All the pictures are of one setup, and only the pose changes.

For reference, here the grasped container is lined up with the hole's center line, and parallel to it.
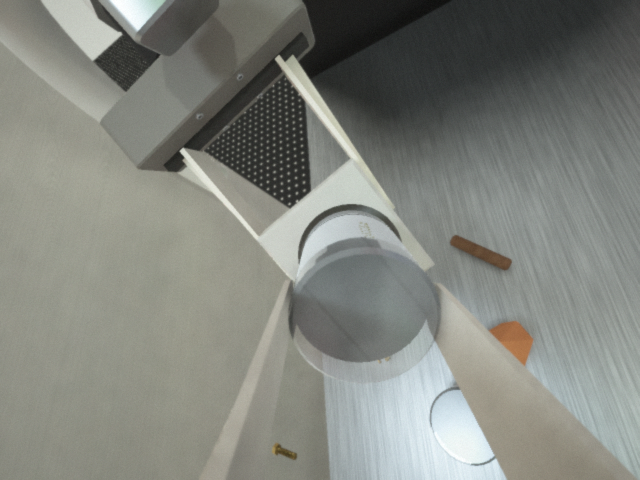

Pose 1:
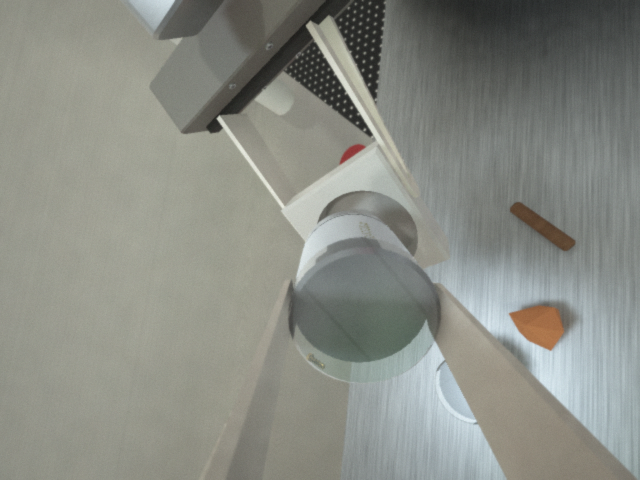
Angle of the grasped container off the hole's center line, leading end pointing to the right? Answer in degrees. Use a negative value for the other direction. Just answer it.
-10.4

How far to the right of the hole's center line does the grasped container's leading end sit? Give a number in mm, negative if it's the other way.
-4.9

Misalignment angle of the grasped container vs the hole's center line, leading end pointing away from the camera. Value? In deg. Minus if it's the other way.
+18.6

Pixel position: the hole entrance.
(365,238)

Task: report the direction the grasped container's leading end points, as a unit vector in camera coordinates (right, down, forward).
[0.02, -0.27, 0.96]

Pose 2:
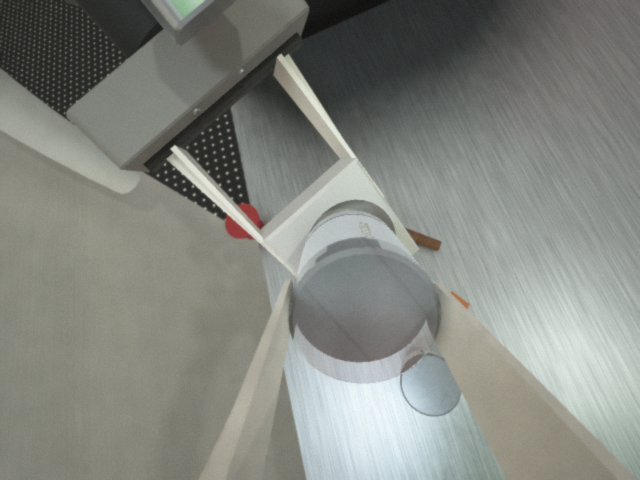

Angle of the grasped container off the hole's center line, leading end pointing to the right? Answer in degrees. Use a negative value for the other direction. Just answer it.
+18.2

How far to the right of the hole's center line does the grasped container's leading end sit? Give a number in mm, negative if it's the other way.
-8.1

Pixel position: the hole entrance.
(352,248)

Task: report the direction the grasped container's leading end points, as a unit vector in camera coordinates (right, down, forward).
[0.02, -0.27, 0.96]

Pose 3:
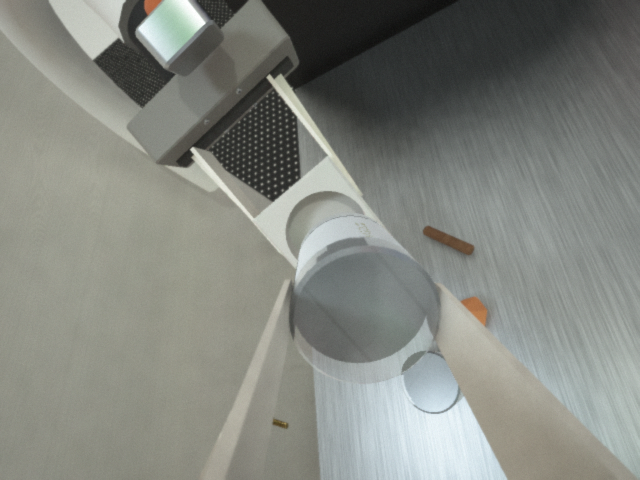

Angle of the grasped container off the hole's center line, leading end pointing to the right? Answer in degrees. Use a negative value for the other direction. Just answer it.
-1.1

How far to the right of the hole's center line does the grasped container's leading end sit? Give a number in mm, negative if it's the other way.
+11.3

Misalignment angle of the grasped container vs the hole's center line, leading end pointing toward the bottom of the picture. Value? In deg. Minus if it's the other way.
+0.7

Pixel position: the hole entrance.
(327,233)

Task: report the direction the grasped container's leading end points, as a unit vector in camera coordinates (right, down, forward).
[-0.01, -0.25, 0.97]

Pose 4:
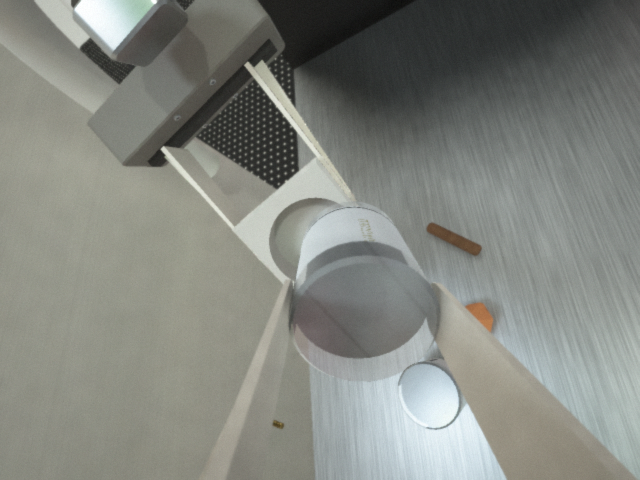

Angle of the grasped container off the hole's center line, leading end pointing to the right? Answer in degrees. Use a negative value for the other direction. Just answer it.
-0.1

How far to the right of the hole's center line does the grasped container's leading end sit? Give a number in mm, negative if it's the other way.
+22.9

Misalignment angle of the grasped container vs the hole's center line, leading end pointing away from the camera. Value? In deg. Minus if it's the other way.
-3.4

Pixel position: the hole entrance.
(315,244)

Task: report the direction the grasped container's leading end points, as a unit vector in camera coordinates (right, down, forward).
[0.02, -0.37, 0.93]

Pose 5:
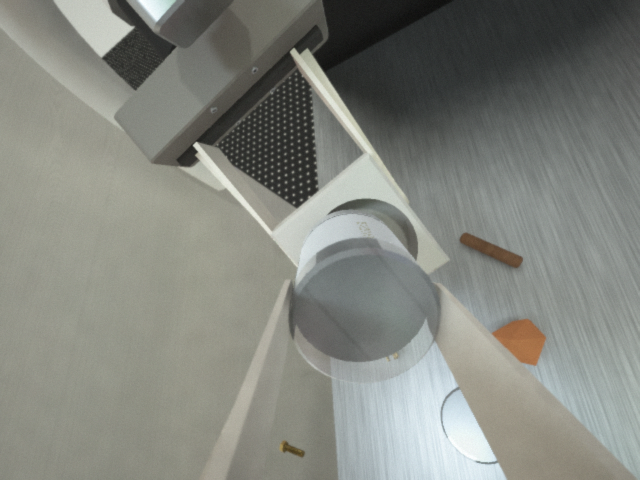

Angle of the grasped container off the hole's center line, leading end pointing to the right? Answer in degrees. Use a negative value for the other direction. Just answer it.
-1.3

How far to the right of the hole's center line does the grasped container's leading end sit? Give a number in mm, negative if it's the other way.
-10.2

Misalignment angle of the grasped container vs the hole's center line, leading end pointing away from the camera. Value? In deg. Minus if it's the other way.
-0.8

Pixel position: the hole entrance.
(364,251)

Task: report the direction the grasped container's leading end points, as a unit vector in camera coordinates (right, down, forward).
[0.01, -0.28, 0.96]

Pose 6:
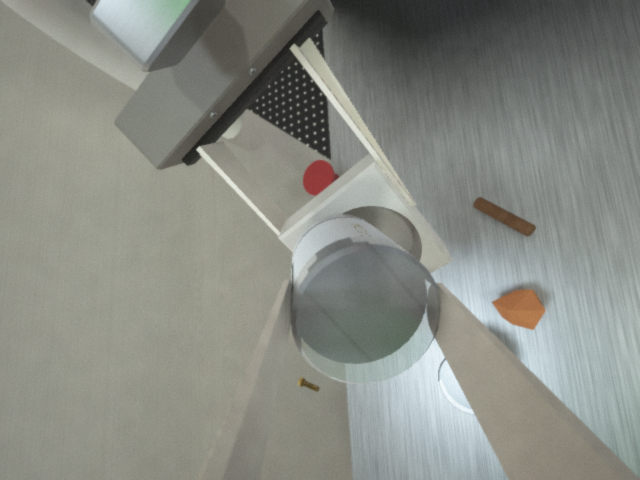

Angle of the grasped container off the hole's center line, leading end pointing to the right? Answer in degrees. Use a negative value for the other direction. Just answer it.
-10.2

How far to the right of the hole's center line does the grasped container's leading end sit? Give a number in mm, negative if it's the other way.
-19.1

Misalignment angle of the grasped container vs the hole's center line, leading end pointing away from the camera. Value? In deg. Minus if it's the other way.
+15.3

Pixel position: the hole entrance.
(369,253)

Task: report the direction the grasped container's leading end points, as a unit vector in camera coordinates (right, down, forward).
[-0.08, -0.23, 0.97]

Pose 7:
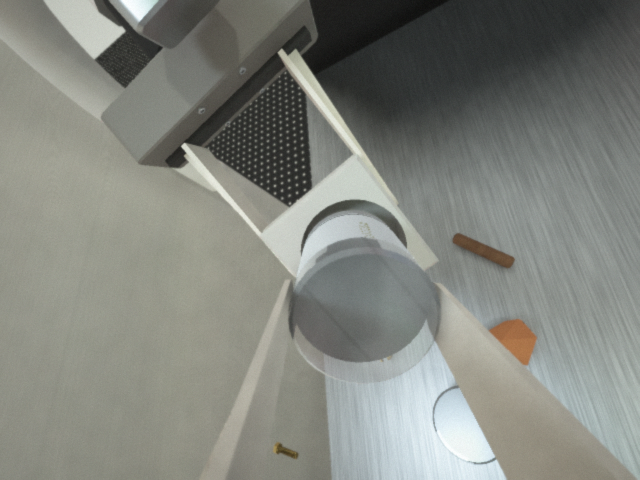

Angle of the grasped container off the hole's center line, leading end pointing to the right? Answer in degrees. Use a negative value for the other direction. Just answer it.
0.0

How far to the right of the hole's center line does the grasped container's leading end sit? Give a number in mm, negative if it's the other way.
-2.6

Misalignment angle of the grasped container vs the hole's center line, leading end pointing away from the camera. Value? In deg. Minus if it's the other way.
0.0

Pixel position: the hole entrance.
(353,252)

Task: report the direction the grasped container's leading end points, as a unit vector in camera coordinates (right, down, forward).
[0.02, -0.27, 0.96]
